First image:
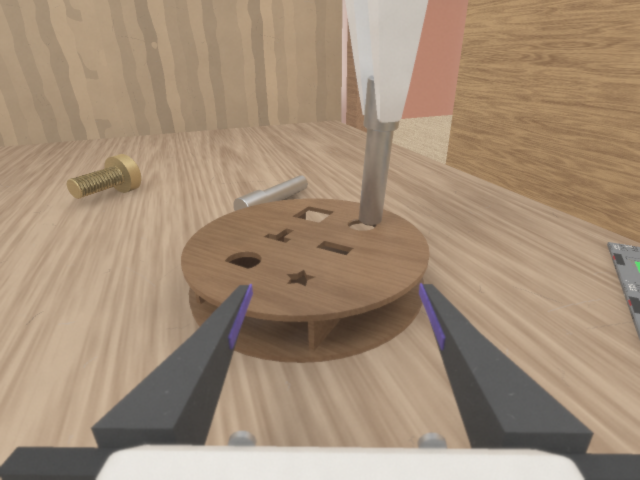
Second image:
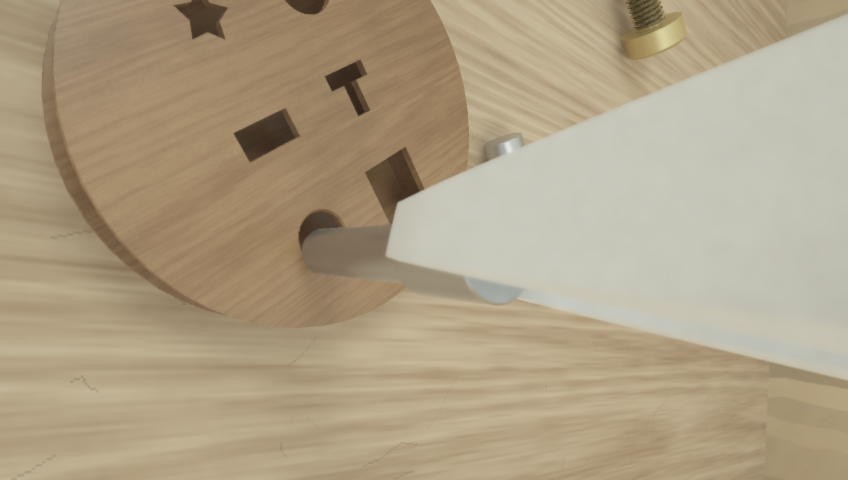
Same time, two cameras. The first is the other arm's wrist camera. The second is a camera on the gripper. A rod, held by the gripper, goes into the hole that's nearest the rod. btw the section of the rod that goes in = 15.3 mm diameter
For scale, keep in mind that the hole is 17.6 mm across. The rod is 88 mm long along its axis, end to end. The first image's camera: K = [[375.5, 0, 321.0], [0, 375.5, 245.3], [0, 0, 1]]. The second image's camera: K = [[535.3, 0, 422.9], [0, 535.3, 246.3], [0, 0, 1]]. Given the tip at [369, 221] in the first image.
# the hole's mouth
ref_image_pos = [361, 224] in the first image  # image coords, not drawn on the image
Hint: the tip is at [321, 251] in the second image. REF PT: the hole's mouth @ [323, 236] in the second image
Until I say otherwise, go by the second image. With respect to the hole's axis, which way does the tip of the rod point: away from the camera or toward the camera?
away

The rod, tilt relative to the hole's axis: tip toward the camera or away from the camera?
away

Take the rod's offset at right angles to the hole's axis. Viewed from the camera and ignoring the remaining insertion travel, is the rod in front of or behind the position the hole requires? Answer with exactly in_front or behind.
in_front

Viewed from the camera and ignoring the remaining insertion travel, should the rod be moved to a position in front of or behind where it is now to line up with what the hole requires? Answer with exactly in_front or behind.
behind
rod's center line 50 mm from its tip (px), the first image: [378, 147]
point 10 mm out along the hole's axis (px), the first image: [362, 210]
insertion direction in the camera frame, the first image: [0.02, 0.89, 0.46]
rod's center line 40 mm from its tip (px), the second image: [381, 252]
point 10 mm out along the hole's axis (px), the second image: [339, 236]
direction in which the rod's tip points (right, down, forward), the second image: [-0.57, 0.00, 0.82]
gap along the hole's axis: 1.7 mm
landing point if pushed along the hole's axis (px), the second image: [318, 251]
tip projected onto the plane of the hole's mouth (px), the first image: [369, 223]

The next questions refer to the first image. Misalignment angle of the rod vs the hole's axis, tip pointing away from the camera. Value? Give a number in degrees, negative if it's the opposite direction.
5

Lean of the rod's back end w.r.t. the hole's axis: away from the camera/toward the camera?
toward
